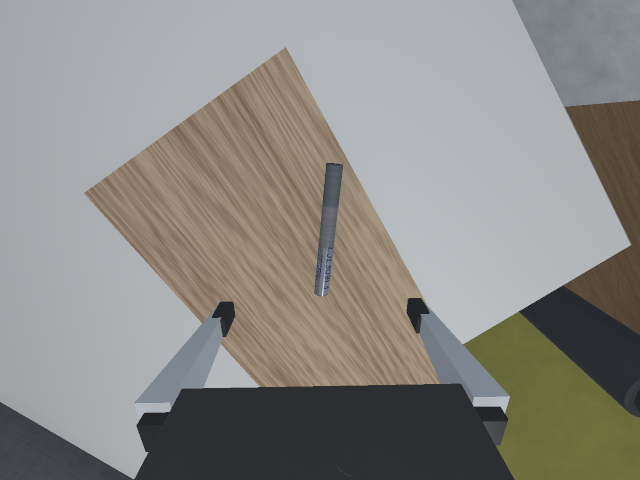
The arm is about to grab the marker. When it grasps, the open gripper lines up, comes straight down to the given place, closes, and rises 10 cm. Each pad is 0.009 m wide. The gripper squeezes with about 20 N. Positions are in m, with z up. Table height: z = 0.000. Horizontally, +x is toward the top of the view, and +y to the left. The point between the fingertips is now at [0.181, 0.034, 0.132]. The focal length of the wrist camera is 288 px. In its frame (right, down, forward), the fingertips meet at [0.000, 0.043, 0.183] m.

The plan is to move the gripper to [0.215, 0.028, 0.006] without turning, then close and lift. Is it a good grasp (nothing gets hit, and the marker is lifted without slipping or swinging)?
Yes

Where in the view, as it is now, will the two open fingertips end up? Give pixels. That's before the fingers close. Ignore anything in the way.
[271, 206] and [380, 204]

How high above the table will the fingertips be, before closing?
0.006 m

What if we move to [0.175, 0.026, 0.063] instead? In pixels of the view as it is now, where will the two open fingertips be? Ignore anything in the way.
[266, 268] and [392, 266]

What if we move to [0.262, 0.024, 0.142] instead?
[231, 184] and [449, 180]

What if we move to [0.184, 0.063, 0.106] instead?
[201, 284] and [355, 281]

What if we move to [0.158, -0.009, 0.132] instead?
[302, 338] and [466, 335]
